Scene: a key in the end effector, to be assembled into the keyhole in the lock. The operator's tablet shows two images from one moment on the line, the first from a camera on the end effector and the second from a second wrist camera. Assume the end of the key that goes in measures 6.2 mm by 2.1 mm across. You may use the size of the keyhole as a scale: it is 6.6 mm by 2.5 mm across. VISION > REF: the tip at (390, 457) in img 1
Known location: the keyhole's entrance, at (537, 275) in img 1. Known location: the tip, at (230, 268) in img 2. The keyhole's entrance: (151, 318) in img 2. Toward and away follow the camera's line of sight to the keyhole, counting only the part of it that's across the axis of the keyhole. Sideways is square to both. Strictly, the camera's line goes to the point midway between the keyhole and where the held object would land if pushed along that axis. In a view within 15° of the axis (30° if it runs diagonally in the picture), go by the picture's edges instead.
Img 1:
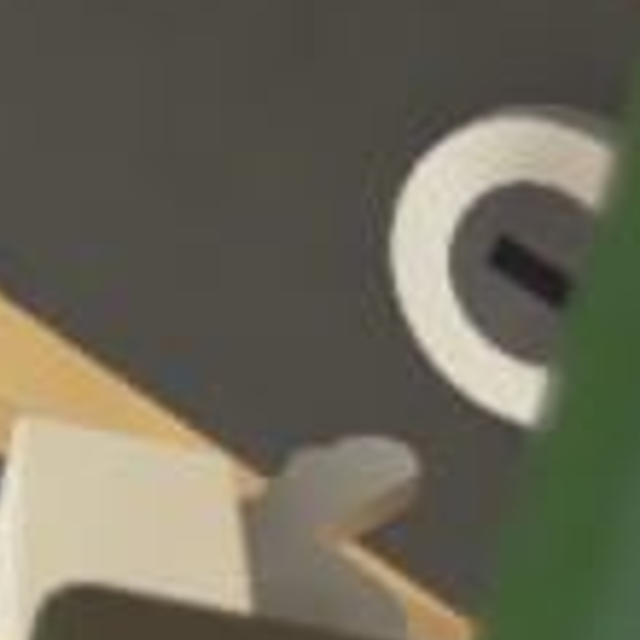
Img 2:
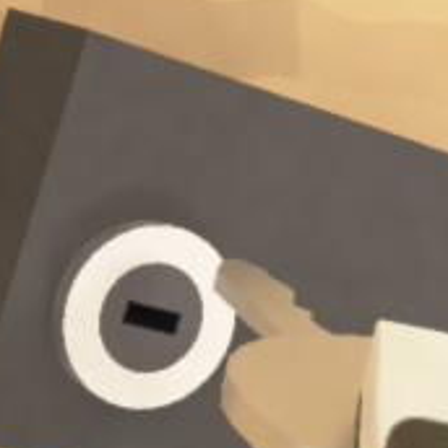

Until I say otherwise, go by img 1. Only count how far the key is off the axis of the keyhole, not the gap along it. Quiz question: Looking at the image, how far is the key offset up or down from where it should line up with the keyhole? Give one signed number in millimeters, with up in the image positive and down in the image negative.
-3.2 mm

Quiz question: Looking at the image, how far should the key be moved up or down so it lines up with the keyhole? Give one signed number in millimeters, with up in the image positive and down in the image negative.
+3.2 mm

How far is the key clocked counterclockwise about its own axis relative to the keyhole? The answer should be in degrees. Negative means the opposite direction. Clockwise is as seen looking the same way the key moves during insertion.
13

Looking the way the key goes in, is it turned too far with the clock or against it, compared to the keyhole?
Against it

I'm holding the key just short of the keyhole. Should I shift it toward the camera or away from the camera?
I should shift it toward the camera.

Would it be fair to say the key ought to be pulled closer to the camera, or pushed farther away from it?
pulled

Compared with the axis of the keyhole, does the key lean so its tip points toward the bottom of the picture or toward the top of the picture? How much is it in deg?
Down, 5°

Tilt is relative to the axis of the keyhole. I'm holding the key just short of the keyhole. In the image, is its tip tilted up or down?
Down

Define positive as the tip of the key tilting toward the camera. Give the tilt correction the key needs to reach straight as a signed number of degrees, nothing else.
10
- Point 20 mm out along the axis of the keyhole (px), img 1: (381, 395)
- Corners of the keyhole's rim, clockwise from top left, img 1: (501, 230), (589, 289), (573, 321), (485, 262)
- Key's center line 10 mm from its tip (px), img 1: (320, 496)
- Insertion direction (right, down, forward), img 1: [0.54, -0.39, 0.74]
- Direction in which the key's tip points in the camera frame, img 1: [0.48, -0.24, 0.84]
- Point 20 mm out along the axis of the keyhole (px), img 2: (240, 364)
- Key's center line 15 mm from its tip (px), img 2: (295, 330)
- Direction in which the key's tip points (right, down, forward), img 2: [-0.48, -0.44, 0.76]
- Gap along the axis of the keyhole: 12.7 mm
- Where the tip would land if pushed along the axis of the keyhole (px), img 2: (173, 243)
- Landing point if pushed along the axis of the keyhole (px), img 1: (487, 380)

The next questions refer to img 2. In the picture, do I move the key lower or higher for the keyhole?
Move it lower in the picture.

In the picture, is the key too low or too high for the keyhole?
It's too high in the picture.
